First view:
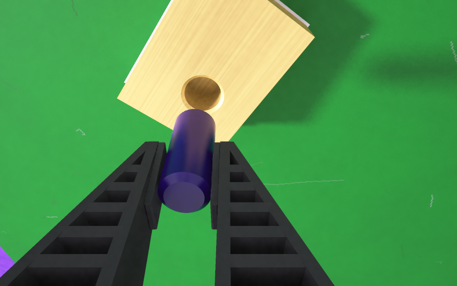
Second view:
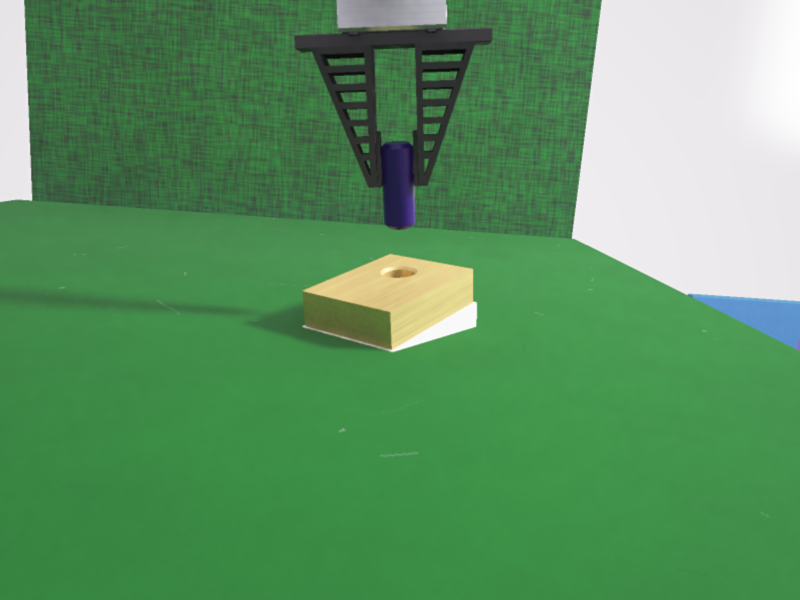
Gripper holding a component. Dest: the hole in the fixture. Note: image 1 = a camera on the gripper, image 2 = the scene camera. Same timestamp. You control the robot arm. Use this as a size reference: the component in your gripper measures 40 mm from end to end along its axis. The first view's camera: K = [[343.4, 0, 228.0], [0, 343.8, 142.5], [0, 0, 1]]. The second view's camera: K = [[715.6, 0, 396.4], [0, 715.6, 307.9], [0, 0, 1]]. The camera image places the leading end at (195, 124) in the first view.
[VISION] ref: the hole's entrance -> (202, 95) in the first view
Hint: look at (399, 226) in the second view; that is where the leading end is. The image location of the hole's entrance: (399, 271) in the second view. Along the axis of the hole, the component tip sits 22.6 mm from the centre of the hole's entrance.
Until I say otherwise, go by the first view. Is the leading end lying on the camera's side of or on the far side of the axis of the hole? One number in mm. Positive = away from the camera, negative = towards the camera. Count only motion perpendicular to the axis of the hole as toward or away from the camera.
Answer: +1

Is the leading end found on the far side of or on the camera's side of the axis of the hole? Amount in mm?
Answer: 1 mm to the far side

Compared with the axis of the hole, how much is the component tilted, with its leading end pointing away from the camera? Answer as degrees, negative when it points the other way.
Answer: 0

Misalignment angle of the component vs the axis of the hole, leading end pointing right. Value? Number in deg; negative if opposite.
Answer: 0

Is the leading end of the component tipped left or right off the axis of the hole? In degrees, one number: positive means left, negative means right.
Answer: 0

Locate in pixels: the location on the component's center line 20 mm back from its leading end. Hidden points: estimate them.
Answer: (190, 155)

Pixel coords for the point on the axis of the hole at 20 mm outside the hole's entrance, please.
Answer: (199, 118)

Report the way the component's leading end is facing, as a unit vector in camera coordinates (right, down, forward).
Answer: [0.00, -0.54, 0.84]

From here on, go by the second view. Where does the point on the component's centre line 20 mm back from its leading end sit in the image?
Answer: (398, 185)

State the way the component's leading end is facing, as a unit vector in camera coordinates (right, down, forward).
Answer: [0.04, 0.93, 0.36]

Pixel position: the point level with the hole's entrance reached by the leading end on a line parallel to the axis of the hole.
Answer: (401, 271)

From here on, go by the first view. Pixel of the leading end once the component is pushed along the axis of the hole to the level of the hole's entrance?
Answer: (199, 98)
